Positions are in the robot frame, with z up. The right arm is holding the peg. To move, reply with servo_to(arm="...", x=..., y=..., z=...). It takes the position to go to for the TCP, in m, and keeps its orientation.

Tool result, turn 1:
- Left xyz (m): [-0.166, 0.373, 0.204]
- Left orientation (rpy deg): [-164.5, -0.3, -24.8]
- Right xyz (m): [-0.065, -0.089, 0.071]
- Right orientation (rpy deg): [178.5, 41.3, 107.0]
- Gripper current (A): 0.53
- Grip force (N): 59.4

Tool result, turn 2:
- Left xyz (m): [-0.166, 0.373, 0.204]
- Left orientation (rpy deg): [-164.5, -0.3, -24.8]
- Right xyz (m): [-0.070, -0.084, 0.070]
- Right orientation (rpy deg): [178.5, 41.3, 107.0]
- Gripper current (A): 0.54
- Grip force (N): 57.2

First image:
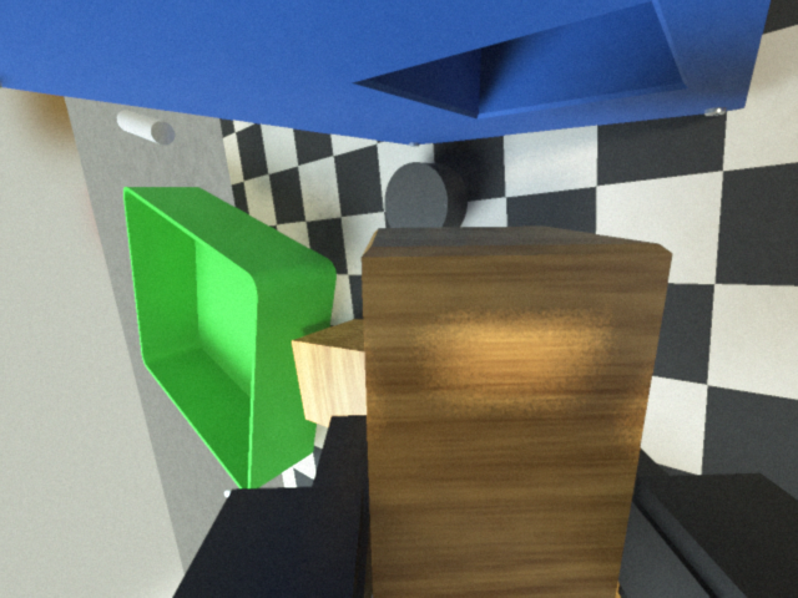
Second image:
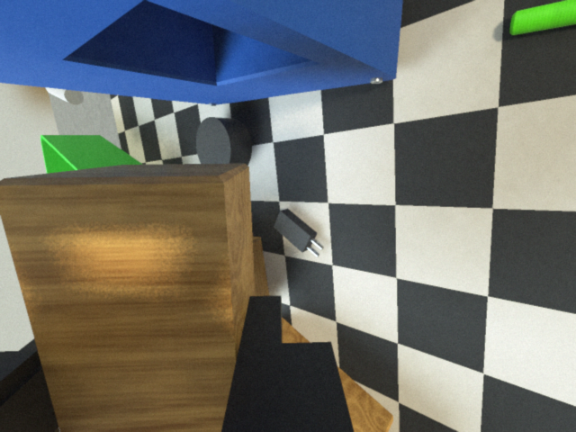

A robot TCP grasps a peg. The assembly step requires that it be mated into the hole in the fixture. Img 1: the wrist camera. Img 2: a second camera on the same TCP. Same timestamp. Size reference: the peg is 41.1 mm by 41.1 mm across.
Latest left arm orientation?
[-164.5, -0.3, -24.8]

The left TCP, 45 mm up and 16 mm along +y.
servo_to(arm="left", x=-0.166, y=0.389, z=0.249)
